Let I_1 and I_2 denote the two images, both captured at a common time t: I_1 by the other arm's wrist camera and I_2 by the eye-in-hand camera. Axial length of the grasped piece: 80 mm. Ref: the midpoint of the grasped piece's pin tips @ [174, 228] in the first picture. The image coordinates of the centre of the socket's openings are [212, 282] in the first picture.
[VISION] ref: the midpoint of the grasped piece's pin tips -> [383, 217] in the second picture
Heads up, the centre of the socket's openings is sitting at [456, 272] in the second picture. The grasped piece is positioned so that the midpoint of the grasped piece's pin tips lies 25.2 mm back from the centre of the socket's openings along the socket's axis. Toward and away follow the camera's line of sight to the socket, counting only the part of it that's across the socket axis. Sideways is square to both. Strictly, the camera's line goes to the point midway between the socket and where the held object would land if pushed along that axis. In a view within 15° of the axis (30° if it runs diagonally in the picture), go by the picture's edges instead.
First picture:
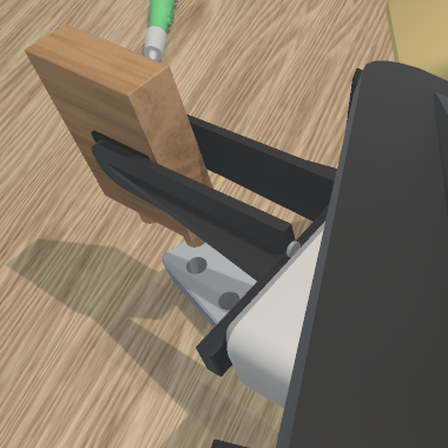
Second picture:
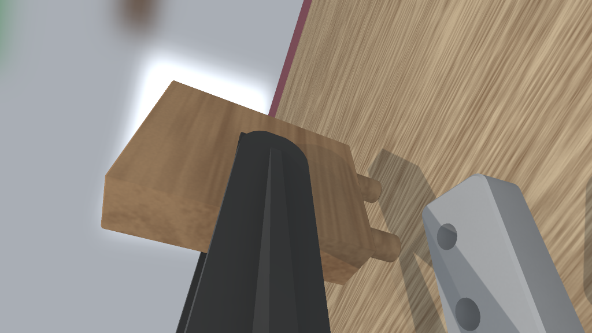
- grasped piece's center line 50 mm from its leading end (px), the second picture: [244, 174]
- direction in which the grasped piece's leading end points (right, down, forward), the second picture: [0.92, 0.31, 0.26]
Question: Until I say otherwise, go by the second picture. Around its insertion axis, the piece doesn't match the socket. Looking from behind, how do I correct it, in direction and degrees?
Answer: Clockwise by 15°
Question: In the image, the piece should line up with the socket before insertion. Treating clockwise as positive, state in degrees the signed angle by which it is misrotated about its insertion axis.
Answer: -15°
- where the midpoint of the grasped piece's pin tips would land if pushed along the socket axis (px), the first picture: [191, 263]
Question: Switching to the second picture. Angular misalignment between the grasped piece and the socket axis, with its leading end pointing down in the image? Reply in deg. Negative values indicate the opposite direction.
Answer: 4
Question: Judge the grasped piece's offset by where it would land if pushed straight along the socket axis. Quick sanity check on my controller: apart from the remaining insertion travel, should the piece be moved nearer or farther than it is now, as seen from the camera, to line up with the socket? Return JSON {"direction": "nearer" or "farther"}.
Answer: {"direction": "nearer"}
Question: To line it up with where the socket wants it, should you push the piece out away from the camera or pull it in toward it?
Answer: Pull in
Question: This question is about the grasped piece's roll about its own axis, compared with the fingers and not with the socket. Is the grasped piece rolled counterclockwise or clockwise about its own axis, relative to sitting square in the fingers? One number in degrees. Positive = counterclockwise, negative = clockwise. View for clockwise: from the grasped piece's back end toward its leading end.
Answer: 0
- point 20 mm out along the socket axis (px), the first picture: [200, 256]
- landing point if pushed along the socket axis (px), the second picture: [442, 230]
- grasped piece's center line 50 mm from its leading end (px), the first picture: [129, 132]
